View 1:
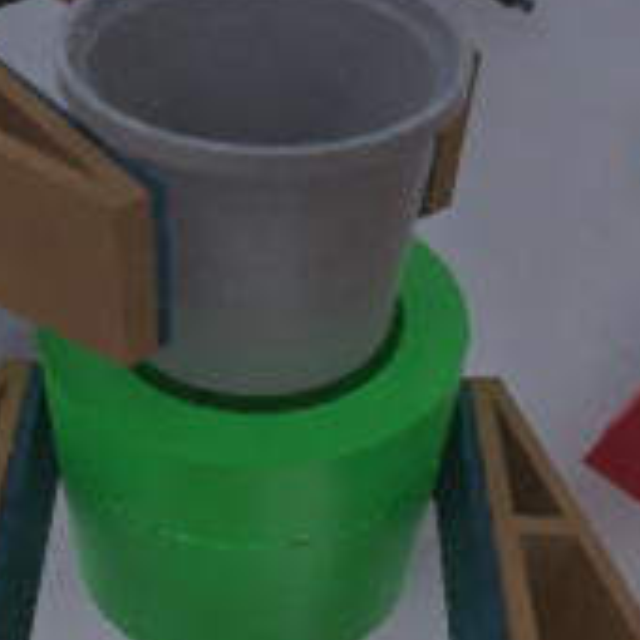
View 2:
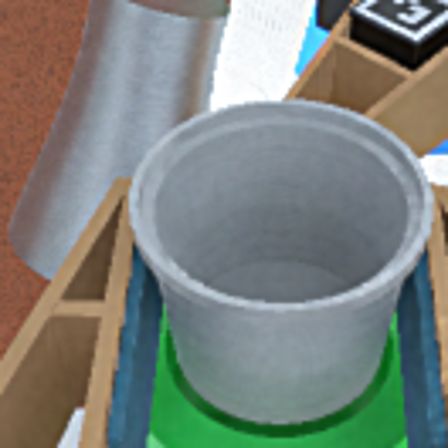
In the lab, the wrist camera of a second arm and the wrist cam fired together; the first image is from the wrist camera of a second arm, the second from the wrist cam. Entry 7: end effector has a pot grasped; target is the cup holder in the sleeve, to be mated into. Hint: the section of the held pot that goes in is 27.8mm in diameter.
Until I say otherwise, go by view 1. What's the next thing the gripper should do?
It's lined up and straight, so push it straight in.
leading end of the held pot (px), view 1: (253, 299)
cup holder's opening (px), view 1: (253, 307)
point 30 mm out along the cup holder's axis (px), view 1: (264, 1)
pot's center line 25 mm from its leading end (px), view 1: (262, 52)
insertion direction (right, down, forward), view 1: [-0.03, 0.62, 0.79]
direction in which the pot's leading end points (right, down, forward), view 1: [-0.03, 0.62, 0.79]
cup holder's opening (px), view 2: (279, 340)
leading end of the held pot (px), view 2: (279, 336)
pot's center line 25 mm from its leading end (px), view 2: (281, 201)
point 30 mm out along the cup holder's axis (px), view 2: (282, 174)
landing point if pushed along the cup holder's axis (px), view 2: (279, 340)
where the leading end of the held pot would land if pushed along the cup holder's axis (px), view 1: (253, 307)
